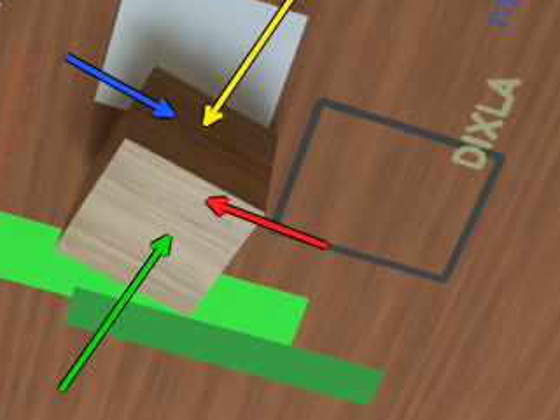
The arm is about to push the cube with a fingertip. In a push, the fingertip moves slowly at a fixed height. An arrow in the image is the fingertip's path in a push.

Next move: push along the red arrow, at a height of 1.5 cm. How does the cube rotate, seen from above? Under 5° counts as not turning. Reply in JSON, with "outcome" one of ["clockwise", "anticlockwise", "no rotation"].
{"outcome": "no rotation"}
